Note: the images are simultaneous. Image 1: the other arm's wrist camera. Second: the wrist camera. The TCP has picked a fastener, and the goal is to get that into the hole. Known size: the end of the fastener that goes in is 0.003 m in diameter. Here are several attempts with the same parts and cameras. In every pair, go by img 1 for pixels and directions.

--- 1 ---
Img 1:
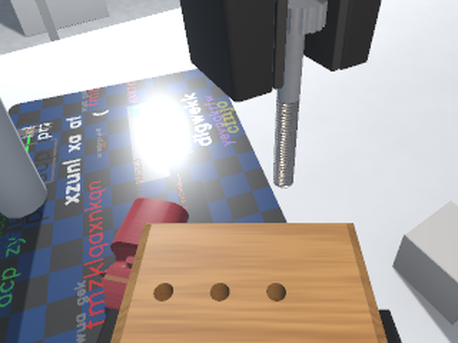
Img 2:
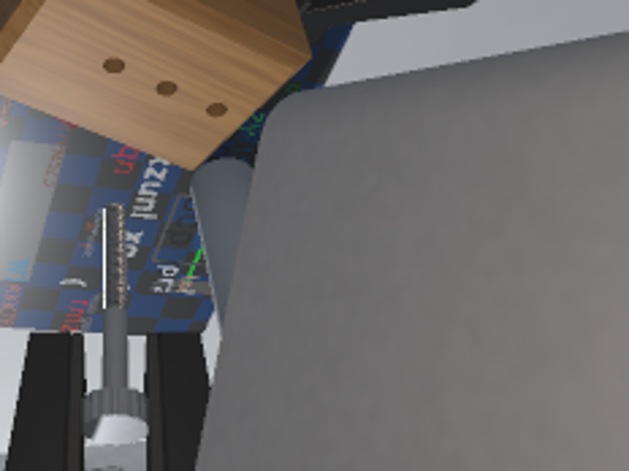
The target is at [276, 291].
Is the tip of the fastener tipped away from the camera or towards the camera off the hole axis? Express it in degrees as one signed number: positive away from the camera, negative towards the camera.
0
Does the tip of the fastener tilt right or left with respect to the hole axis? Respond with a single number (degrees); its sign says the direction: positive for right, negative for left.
0
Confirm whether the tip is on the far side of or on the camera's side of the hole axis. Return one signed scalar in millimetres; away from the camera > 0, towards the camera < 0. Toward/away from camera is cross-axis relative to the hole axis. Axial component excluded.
0.0
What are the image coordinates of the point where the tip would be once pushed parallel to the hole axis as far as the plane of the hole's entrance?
[276, 291]
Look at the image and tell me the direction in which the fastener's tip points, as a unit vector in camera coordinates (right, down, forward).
[0.00, 0.85, 0.53]
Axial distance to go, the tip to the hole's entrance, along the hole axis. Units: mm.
26.7 mm

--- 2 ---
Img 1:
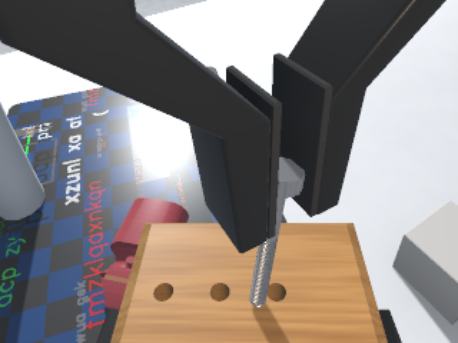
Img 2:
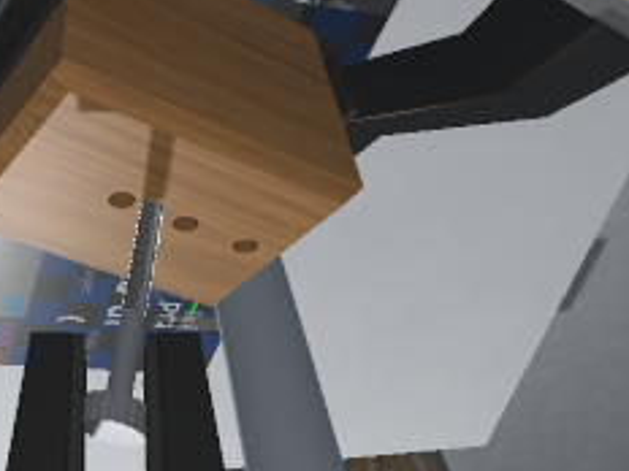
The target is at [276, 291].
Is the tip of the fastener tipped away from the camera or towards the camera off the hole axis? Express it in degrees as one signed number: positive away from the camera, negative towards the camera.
-10
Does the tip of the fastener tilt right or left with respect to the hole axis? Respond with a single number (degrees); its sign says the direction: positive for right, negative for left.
-7
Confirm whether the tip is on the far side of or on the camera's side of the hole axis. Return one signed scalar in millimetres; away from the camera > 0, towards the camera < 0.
-2.3
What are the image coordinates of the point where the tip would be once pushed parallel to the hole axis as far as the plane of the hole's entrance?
[257, 302]
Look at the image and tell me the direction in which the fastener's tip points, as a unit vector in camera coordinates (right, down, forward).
[-0.13, 0.92, 0.37]
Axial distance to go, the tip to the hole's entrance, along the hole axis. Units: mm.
0.8 mm

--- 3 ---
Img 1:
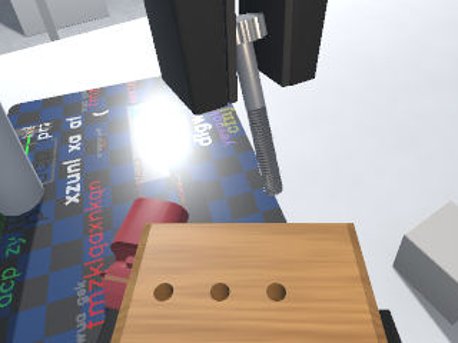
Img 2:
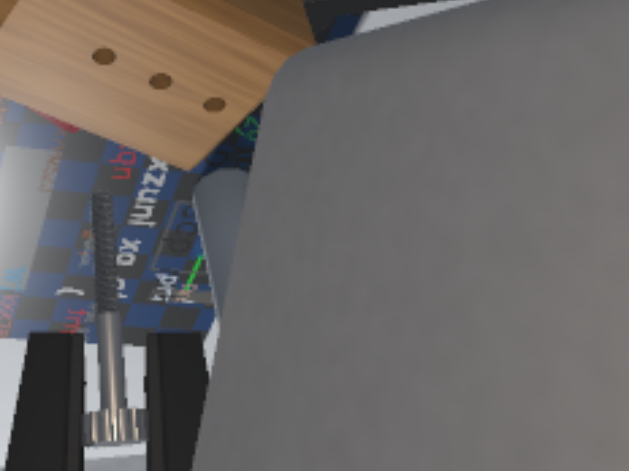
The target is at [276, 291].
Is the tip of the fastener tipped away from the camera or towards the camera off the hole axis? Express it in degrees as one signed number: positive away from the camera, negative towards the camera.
-11
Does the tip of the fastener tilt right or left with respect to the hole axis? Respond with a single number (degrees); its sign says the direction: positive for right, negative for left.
13
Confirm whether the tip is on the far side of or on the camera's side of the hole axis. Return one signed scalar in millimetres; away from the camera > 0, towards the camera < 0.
2.0
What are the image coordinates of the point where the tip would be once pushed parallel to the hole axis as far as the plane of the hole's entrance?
[269, 281]
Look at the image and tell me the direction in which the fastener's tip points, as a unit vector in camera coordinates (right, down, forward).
[0.21, 0.92, 0.32]
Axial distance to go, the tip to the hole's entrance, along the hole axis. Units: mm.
22.8 mm

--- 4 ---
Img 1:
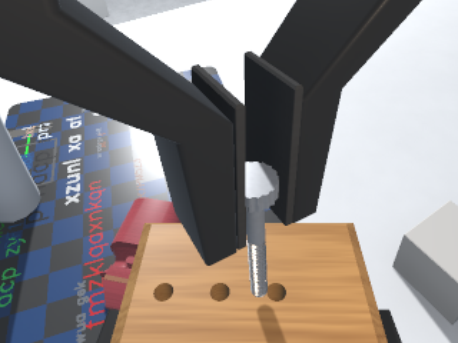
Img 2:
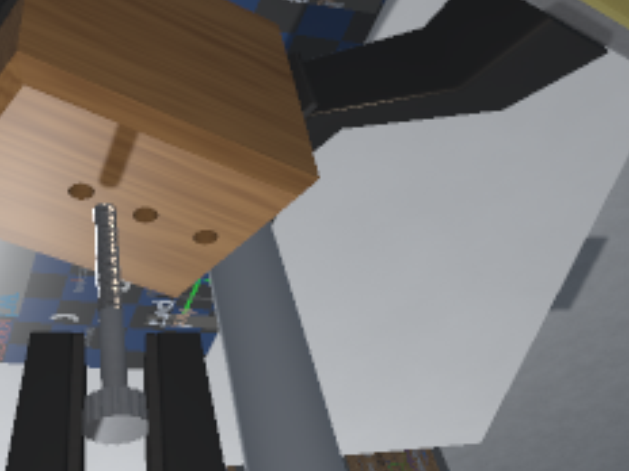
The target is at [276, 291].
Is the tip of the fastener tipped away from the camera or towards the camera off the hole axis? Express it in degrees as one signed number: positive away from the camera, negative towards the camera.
2
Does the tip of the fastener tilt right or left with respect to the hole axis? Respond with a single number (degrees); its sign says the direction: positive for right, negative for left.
3
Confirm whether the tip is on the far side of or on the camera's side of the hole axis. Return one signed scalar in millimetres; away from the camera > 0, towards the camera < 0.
-1.1
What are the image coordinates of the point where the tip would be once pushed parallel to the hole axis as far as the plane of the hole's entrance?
[259, 296]
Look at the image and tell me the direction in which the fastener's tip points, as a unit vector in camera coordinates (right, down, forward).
[0.05, 0.83, 0.55]
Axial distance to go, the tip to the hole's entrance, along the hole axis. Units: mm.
2.1 mm

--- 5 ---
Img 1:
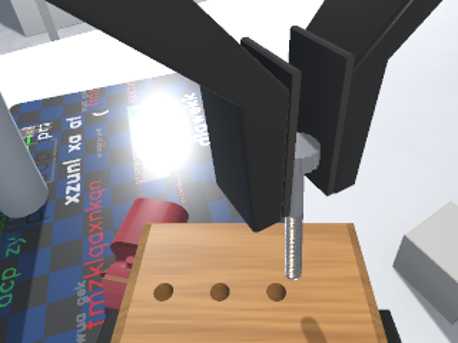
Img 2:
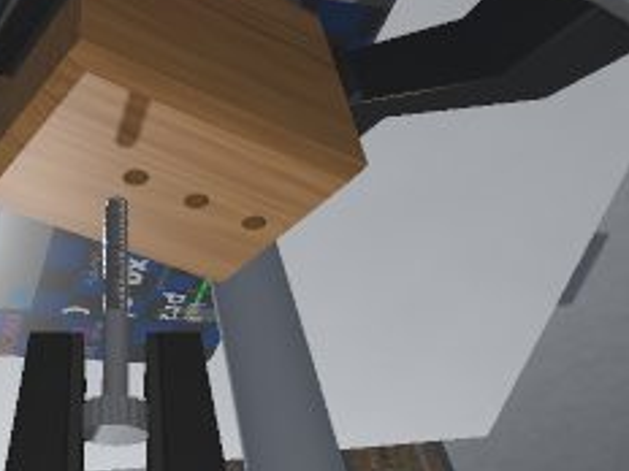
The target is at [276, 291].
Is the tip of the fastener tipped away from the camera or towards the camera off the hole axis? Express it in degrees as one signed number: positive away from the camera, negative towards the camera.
-5
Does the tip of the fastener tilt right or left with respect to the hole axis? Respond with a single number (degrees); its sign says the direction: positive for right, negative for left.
3
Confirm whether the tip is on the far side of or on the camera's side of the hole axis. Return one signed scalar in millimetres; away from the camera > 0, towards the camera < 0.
0.8
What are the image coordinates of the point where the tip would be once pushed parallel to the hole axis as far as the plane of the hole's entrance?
[291, 289]
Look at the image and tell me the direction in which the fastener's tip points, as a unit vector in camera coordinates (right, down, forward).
[0.04, 0.89, 0.45]
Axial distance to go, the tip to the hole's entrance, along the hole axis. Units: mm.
4.7 mm
